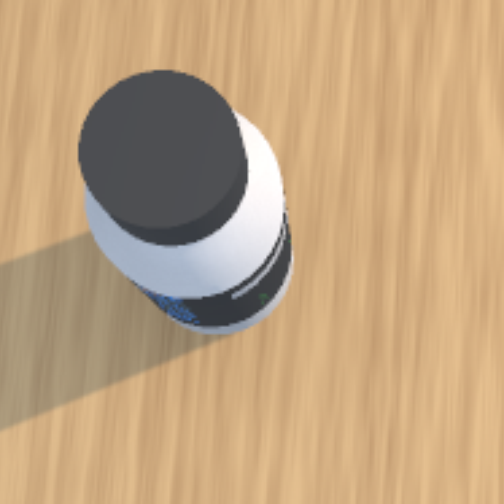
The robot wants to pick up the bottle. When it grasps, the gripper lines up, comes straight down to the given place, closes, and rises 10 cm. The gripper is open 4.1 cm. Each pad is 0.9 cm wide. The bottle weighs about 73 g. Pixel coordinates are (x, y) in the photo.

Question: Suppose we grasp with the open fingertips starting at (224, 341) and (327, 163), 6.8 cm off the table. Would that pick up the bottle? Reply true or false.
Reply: false
